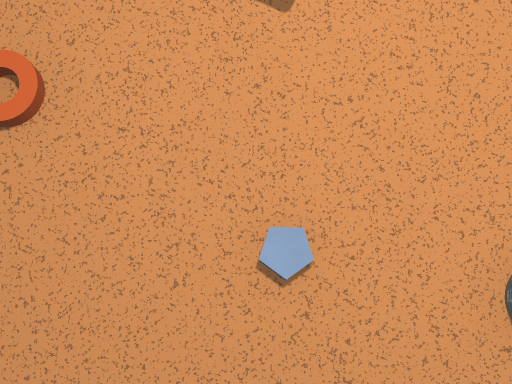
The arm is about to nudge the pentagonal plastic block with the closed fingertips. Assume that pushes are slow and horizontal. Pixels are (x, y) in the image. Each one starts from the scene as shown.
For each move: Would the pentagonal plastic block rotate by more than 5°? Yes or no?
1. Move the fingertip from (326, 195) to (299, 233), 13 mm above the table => No
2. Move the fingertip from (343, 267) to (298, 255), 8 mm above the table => No
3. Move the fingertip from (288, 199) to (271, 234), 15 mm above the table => Yes
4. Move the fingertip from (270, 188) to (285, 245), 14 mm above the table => No
